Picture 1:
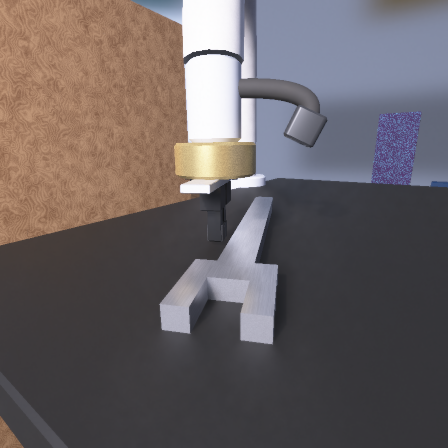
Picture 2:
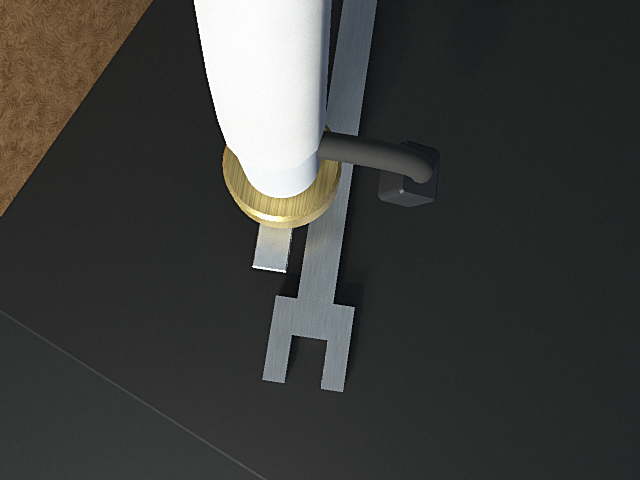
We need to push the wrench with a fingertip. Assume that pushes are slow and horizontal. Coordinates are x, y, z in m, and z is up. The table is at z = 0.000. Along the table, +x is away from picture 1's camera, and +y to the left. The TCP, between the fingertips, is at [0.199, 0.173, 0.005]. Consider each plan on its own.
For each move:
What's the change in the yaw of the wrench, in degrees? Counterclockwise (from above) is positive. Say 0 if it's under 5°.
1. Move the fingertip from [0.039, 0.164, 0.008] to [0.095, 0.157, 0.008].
0
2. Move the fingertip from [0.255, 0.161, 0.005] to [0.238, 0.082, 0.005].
-27
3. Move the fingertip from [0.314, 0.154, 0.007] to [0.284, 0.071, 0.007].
-23
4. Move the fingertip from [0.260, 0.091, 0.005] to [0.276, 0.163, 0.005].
20
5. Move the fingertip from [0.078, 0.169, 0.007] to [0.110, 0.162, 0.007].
0
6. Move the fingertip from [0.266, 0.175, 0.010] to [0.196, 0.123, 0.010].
-13
